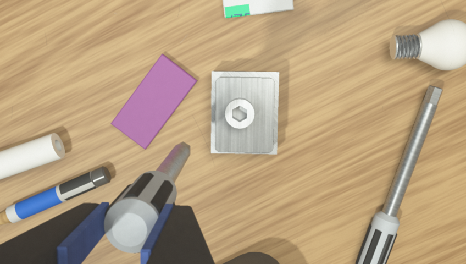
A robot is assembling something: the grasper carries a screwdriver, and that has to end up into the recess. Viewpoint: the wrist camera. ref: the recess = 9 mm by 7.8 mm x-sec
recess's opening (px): (239, 113)
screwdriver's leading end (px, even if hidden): (183, 149)
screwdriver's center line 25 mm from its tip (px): (176, 159)
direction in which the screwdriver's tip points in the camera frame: [0.02, -0.14, 0.99]
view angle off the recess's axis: 6°
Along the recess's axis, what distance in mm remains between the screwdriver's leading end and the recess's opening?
Unclear from nearly end-on: about 0 to 19 mm. A side view would help.
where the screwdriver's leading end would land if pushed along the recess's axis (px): (186, 145)
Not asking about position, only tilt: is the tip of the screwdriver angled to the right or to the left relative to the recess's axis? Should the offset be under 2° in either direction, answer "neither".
neither
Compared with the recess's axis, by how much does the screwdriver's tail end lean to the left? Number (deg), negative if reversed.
0
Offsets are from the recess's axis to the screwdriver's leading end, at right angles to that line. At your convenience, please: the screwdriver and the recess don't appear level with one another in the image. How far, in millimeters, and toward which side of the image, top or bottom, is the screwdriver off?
Toward the bottom, 17 mm
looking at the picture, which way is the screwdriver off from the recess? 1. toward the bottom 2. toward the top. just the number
1
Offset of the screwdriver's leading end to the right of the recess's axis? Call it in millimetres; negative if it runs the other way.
-28
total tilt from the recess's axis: 0°
